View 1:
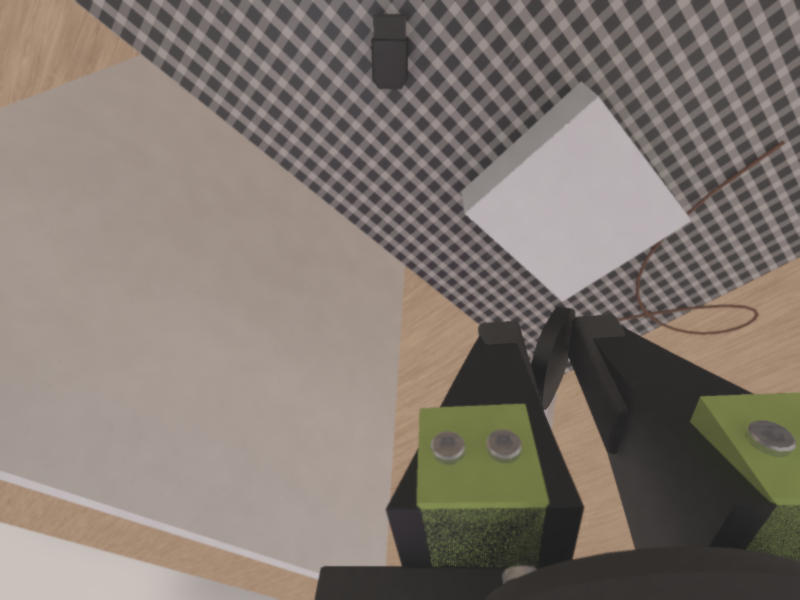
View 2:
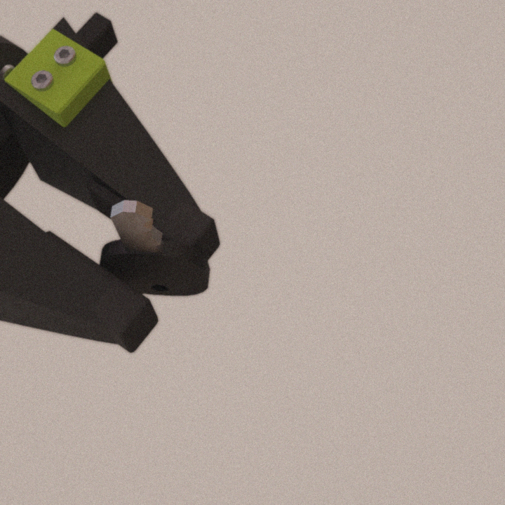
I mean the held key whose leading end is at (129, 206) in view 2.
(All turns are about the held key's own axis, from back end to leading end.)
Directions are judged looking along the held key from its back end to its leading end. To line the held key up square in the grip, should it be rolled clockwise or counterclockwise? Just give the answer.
Counterclockwise

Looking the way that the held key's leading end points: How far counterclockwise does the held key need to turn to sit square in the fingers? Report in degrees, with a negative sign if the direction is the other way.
31

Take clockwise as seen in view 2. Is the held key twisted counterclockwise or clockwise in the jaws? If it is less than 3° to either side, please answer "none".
Counterclockwise

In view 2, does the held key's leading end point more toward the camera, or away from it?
Toward
